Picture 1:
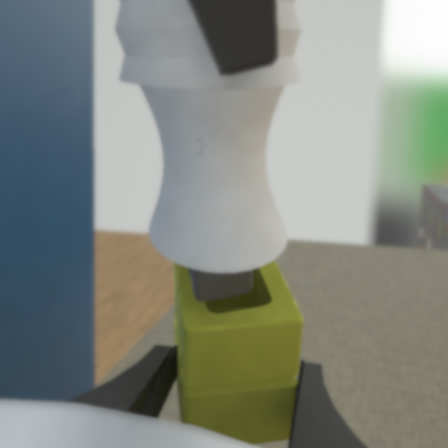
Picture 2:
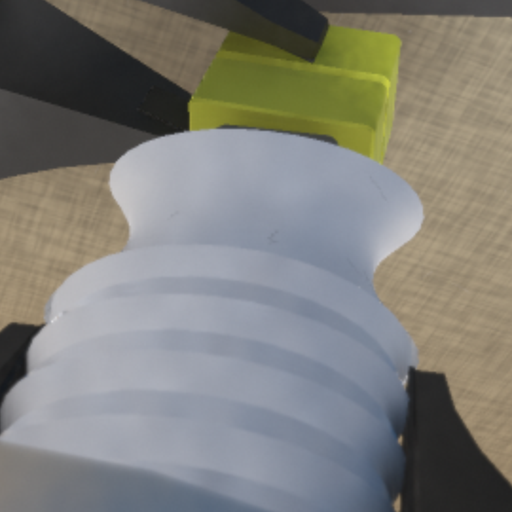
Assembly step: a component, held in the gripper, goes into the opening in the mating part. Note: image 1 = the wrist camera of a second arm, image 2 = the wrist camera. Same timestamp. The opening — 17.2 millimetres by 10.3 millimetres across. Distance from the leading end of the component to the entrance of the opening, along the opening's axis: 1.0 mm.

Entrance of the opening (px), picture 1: (234, 284)
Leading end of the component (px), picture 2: (276, 156)

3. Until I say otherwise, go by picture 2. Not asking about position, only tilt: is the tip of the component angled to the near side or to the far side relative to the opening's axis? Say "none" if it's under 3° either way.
Far side
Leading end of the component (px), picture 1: (219, 279)
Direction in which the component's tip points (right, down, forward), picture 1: [-0.01, 0.96, 0.30]
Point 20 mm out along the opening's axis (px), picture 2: (235, 276)
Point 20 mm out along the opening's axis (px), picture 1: (238, 165)
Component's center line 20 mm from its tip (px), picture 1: (213, 156)

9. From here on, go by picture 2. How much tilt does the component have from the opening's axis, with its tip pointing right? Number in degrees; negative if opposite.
-4.7
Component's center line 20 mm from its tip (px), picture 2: (249, 263)
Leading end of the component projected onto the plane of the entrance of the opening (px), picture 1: (219, 285)

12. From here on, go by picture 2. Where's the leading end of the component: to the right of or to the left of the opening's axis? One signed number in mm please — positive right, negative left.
-1
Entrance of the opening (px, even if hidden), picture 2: (279, 166)
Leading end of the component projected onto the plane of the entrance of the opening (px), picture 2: (278, 151)

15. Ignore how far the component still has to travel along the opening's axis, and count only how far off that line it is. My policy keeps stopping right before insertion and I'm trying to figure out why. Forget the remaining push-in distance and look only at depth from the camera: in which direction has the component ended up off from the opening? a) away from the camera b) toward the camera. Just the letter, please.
b

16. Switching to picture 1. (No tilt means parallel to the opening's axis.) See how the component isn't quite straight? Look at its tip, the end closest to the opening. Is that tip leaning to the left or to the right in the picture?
Right

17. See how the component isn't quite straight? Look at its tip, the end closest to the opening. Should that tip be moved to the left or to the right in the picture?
Left
